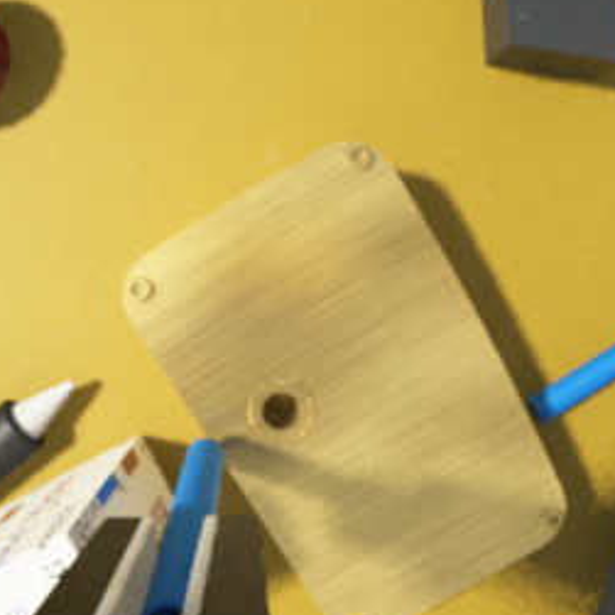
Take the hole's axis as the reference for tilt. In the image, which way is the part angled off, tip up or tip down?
Tip up
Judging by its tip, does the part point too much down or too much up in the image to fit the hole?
up
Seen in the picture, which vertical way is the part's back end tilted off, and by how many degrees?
Down, 6°
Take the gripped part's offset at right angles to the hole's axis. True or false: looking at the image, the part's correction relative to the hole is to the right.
True
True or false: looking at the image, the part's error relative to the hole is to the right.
False
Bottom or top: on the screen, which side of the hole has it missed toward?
bottom
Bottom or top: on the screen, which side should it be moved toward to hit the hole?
top
